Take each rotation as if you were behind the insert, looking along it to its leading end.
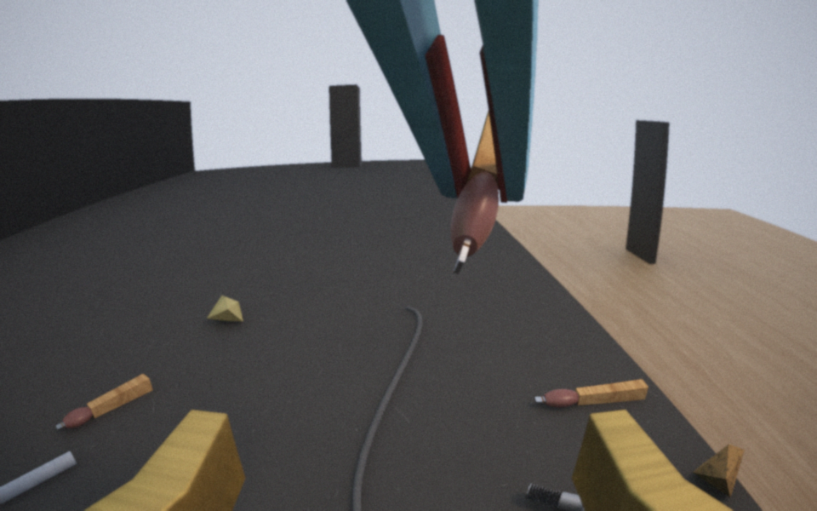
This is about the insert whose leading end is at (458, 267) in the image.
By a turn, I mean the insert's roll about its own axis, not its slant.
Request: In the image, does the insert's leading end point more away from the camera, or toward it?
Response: Toward
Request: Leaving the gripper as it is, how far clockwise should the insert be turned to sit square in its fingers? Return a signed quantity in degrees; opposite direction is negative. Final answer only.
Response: 23
